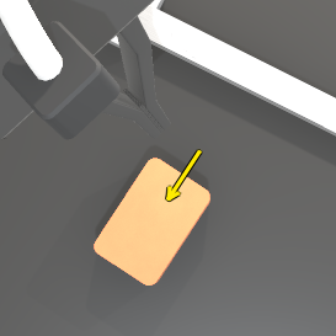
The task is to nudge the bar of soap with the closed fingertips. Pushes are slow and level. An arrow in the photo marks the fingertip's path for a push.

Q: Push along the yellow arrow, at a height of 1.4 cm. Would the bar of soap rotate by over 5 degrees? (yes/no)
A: no
